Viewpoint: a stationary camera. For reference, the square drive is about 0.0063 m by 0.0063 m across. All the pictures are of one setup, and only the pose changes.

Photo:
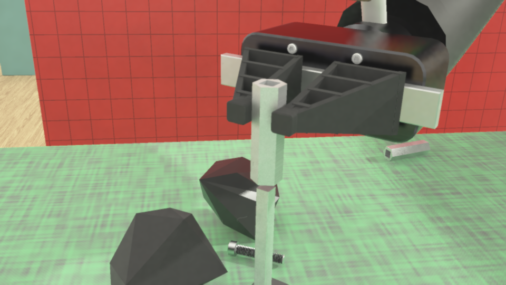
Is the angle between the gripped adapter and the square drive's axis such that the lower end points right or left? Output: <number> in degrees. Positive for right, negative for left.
0
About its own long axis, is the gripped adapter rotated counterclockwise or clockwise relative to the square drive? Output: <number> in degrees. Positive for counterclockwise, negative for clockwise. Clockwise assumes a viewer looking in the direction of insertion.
0
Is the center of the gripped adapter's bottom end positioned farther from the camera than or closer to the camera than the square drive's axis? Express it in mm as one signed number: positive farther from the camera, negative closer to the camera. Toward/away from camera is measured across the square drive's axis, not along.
0.0
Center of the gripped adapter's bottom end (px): (266, 179)
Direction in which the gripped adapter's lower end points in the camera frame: [-0.02, 0.92, 0.38]
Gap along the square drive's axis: 3.8 mm

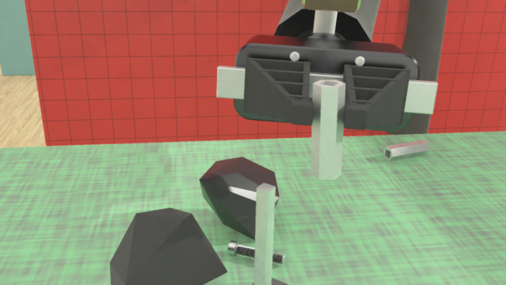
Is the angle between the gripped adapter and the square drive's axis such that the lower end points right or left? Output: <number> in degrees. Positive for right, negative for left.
2
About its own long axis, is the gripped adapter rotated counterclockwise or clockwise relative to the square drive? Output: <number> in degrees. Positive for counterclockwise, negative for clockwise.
-3
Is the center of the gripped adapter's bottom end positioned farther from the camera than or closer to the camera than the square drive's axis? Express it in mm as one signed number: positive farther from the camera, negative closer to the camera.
15.6
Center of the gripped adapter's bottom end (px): (325, 174)
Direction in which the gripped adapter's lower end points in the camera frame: [0.02, 0.93, 0.36]
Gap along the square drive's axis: 0.4 mm
